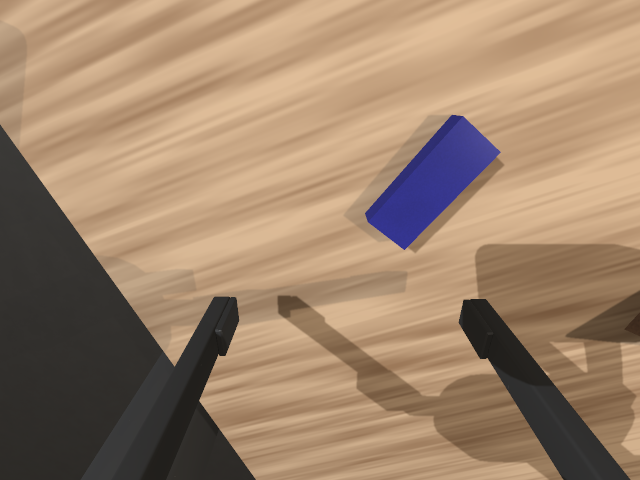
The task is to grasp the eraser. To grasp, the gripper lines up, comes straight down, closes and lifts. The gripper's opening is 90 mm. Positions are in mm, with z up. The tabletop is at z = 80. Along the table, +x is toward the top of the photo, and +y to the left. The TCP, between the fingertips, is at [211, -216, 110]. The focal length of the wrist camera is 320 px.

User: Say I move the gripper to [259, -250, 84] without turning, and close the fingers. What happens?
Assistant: It's held firmly, and lifts cleanly.

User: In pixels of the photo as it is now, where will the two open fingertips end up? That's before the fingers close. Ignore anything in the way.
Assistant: [322, 178] and [539, 179]

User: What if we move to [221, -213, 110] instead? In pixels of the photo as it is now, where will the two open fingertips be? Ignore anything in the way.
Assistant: [228, 287] and [458, 289]

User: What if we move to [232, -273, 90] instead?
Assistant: [373, 241] and [583, 243]

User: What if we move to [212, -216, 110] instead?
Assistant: [237, 305] and [461, 307]

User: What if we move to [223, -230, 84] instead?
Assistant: [278, 253] and [473, 254]

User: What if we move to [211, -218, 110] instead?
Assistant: [242, 308] and [464, 310]

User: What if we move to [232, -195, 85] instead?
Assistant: [199, 236] and [399, 237]
